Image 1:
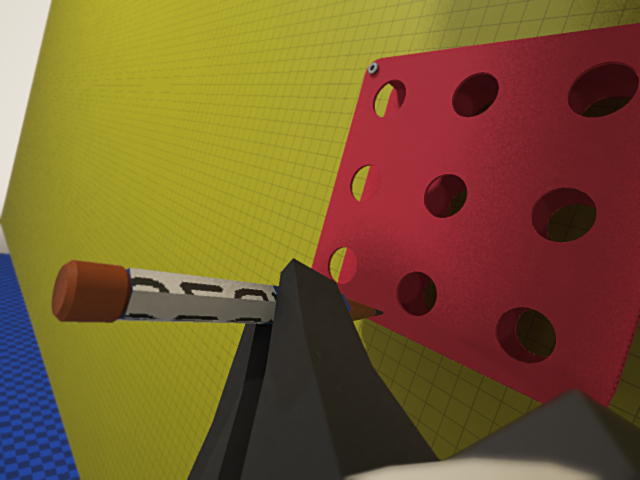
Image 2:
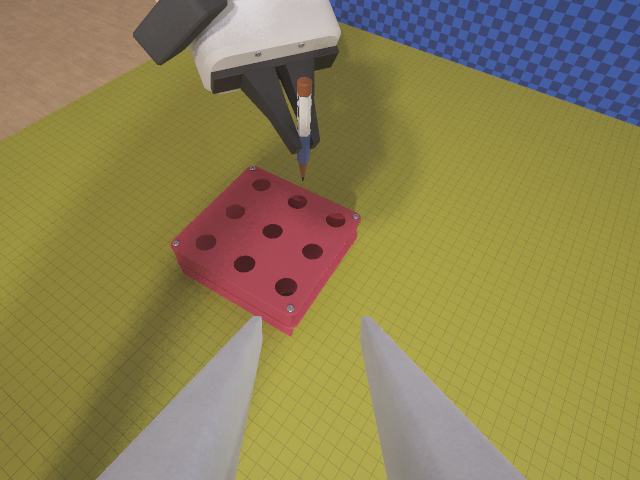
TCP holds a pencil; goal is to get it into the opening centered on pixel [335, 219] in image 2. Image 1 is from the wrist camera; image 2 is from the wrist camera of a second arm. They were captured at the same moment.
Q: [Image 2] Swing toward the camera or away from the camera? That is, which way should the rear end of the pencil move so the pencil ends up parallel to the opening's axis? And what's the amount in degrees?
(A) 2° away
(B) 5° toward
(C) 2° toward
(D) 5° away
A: A
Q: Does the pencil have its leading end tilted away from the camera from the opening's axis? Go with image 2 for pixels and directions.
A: yes
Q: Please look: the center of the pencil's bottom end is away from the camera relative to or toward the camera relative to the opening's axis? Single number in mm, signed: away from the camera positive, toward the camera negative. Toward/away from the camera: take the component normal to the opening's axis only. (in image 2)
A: 24.7
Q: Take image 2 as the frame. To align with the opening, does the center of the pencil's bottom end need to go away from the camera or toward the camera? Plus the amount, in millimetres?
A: toward, 24.7 mm
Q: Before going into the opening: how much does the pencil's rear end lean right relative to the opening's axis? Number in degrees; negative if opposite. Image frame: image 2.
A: 0
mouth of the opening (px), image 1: (341, 265)
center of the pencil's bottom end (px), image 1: (382, 312)
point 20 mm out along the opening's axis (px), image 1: (311, 261)
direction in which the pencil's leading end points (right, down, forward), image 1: [0.67, 0.18, 0.72]
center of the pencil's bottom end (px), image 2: (302, 180)
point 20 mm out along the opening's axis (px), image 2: (337, 204)
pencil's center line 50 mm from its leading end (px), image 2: (303, 134)
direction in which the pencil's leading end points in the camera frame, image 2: [-0.03, 0.56, 0.83]
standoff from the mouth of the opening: 19.2 mm
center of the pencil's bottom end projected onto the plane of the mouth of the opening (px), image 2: (302, 196)
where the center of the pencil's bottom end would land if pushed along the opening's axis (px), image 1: (409, 312)
